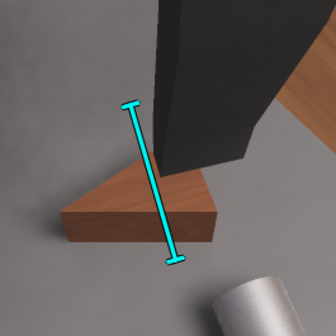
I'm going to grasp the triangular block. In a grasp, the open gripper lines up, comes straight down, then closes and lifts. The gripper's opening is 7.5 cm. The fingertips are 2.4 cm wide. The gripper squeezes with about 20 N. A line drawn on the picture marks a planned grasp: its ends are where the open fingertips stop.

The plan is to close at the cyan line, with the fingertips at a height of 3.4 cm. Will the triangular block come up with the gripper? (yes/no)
no
